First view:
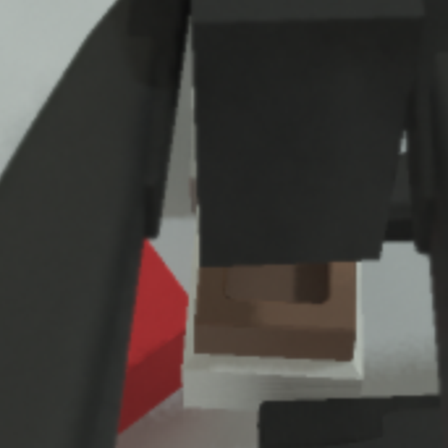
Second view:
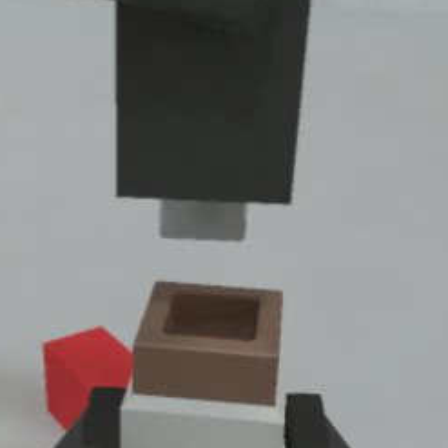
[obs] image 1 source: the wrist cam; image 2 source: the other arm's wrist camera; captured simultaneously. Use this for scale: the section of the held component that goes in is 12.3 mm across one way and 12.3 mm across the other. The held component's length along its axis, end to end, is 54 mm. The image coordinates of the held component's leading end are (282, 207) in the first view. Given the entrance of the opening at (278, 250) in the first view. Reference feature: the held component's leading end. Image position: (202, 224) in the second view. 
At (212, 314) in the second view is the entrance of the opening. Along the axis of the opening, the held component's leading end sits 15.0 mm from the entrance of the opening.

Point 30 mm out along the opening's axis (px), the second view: (221, 127)
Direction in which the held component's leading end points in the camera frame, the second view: [-0.04, 0.91, 0.41]

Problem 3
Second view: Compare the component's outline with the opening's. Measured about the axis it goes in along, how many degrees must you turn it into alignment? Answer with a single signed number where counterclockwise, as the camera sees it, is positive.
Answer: -6 degrees

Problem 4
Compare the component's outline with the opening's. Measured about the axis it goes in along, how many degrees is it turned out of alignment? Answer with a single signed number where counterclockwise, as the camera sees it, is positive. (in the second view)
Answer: +6 degrees
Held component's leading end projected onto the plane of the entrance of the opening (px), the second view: (198, 313)

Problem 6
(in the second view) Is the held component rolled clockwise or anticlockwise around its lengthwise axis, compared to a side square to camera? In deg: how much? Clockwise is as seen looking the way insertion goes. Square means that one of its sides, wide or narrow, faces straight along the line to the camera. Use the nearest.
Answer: 0°
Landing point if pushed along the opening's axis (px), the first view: (278, 265)
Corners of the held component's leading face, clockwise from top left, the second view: (164, 207), (241, 211), (243, 241), (160, 238)
